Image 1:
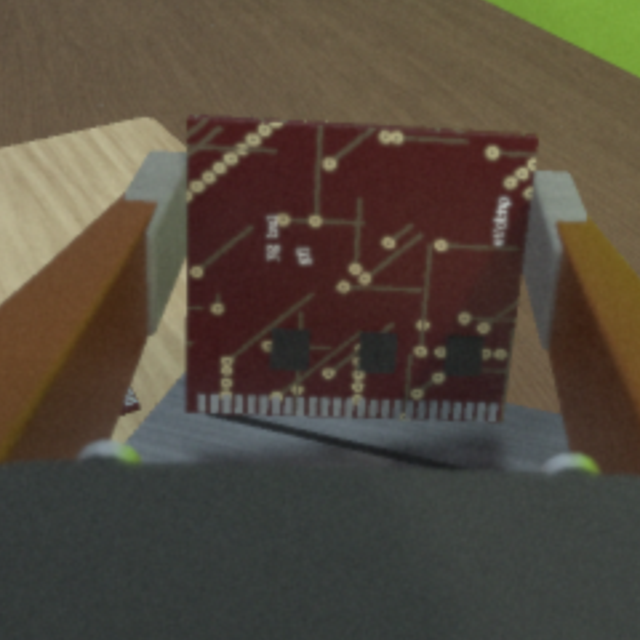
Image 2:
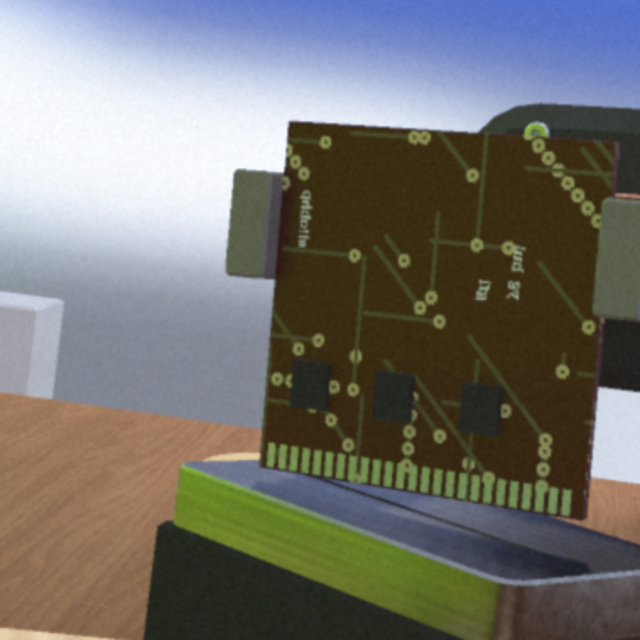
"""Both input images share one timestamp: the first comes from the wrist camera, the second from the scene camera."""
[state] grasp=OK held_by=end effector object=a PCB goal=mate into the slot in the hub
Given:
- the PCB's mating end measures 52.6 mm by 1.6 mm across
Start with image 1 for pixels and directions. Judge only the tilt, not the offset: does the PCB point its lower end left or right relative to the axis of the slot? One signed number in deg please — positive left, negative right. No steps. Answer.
+3
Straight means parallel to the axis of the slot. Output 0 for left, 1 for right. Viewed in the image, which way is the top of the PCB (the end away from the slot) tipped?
1
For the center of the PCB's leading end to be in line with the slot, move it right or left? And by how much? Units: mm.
0.9 mm right
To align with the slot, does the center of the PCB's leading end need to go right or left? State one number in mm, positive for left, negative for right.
-0.9
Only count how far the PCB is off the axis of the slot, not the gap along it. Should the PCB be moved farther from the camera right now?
No
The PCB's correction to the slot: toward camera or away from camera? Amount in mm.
Toward camera, 3.2 mm.
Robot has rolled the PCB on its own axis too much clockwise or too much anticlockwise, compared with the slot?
anticlockwise
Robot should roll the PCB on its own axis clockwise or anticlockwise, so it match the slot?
clockwise
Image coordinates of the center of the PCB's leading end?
(346, 415)
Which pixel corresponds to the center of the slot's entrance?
(352, 445)
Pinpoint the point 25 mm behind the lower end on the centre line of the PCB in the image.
(355, 285)
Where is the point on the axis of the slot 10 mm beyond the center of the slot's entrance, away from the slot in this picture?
(352, 394)
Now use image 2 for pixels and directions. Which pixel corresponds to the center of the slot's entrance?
(416, 511)
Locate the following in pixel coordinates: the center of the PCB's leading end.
(415, 492)
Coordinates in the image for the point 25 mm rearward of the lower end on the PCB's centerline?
(430, 321)
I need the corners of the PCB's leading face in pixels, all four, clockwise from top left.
(262, 468), (268, 467), (582, 519), (578, 520)
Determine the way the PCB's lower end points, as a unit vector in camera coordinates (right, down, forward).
[-0.08, 1.00, 0.02]
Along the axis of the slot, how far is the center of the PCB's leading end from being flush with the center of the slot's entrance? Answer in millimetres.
3.3 mm
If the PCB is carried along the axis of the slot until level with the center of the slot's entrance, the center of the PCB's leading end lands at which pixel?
(413, 515)
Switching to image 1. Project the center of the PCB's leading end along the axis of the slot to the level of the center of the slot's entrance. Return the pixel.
(346, 431)
